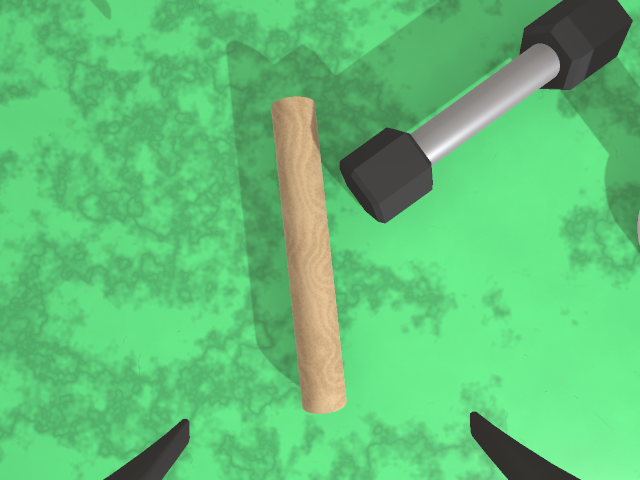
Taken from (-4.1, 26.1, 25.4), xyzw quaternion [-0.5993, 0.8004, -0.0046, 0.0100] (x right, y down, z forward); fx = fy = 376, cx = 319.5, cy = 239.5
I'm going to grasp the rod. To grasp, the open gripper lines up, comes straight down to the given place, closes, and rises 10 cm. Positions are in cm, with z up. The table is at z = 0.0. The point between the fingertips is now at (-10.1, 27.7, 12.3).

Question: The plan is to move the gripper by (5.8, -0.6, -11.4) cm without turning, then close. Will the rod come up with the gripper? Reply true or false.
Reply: true

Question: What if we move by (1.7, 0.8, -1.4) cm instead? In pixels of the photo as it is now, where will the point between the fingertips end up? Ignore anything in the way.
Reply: (297, 372)

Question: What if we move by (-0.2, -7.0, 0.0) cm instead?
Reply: (527, 375)

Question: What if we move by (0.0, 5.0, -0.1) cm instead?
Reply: (191, 465)

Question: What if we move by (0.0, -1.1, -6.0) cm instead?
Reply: (349, 363)

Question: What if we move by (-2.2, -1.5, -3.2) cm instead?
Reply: (375, 429)

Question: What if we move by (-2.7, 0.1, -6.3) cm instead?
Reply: (340, 419)

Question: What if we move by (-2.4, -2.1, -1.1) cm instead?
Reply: (400, 458)

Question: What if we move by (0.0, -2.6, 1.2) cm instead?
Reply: (408, 422)
